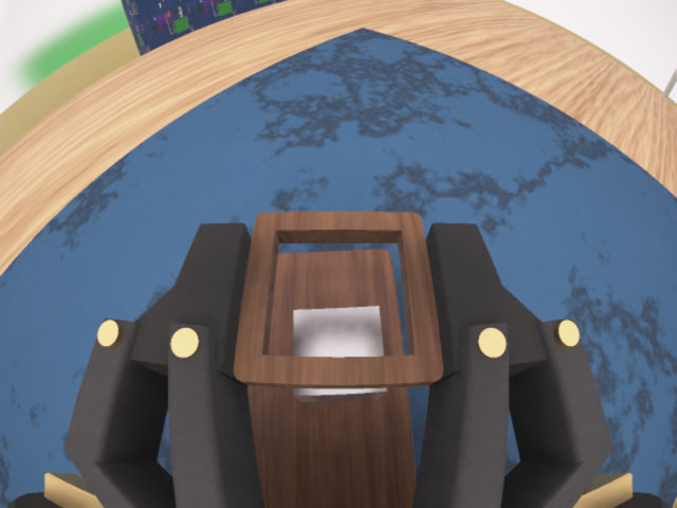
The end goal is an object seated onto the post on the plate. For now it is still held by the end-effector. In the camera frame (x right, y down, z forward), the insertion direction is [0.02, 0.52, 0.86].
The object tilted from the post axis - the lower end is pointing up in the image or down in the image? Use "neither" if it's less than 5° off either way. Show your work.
Lower end at (338, 298)
10 mm back along its center line: (338, 273)
If it were straight, that would be at (337, 274)
The difference has a component of 0.6 px up in the image
At about 5.46 px/mm, that's 0.6 / 5.46 = 0.1 mm
Its back end leans asin(0.1 / 10) = 1° that way, so its lower end points down in the image
So: neither
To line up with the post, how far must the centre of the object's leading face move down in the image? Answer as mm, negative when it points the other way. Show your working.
Lower end at (338, 298), post at (338, 349)
Gap along the axis ≈ 29.3 mm
Pushed straight on, it lands at (340, 340)
Its miss has a component of 9.2 px up in the image
Scale that way ≈ 3.51 px/mm
Offset = 9.2 / 3.51 = 2.6 mm
So: 2.6
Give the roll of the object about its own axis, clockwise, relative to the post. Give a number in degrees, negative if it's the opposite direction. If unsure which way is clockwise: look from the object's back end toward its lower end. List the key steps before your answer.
Across its lower end, its midline runs from (250, 297) to (426, 297)
Matched to the post, that would run from (249, 301) to (426, 293)
So it's rolled about 3° clockwise
So: 3
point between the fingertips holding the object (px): (338, 247)
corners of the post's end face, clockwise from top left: (293, 309), (378, 305), (387, 391), (293, 395)
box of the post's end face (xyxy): [293, 305, 387, 395]
